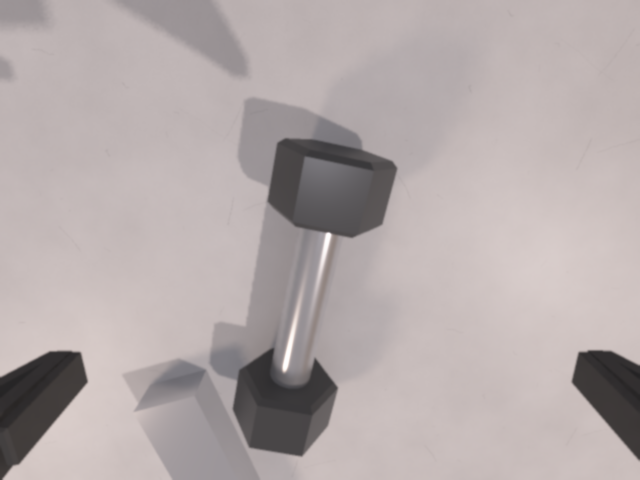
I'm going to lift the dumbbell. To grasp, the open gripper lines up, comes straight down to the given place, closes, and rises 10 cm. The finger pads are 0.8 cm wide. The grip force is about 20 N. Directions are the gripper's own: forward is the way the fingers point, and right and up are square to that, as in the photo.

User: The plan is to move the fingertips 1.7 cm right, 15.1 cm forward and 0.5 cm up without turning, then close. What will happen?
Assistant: It swings in the fingers, since they grip too far from its center of mass.
